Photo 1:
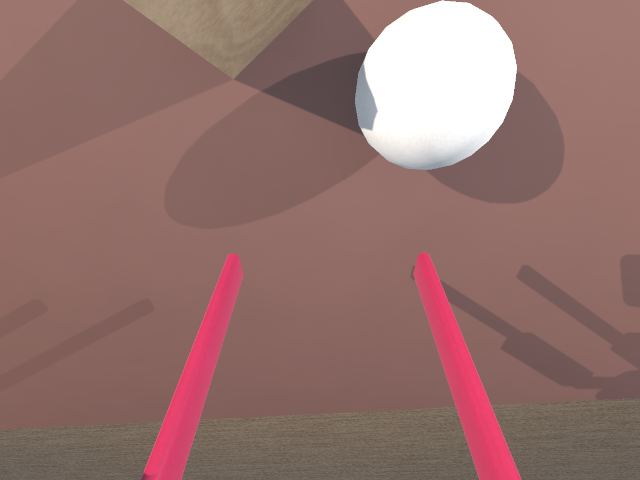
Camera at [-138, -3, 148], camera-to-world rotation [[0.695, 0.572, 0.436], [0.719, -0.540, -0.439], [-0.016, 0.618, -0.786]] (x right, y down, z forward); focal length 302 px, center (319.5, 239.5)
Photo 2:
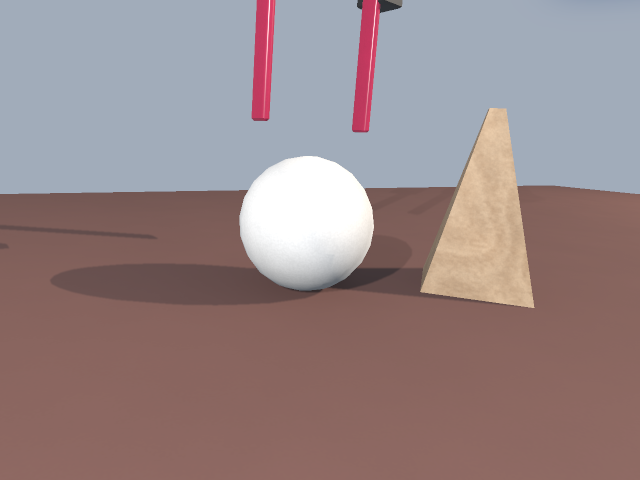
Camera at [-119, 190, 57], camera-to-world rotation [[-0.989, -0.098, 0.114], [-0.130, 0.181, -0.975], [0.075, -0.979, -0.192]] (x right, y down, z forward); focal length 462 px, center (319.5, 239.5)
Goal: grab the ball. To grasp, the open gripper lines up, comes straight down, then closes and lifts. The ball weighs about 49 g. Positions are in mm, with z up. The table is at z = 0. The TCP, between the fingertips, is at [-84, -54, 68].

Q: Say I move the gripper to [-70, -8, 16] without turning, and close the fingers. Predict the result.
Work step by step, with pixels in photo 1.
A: Open fingertips: [352, 150] and [492, 148]
Their height above the table: 16 mm
Way in: clear.
The fingers overlap it by 30 mm from their tips.
They only catch its edge, so the first finger pushes it aside.
Answer: A finger catches its edge, and pushes it aside.
